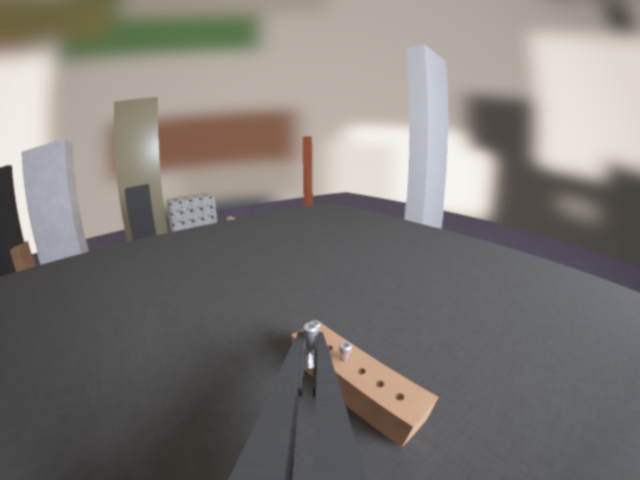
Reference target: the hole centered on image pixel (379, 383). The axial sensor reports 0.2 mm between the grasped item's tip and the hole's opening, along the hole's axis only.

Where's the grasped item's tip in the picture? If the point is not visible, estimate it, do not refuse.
(310, 365)

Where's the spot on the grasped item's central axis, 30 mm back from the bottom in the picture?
(310, 328)

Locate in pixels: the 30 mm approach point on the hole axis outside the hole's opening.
(388, 347)

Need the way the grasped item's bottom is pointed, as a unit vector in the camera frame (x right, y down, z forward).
[-0.01, 0.95, 0.31]

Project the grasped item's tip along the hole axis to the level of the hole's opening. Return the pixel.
(310, 365)

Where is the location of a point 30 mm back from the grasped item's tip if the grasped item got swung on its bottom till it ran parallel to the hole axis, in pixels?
(309, 328)

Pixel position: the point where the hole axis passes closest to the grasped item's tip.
(380, 383)

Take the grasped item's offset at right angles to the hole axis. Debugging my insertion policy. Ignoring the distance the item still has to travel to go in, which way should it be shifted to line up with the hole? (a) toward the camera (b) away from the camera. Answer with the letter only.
a

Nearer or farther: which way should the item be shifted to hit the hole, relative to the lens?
Nearer

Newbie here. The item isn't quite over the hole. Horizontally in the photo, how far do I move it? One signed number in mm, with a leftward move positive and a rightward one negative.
-42.5 mm
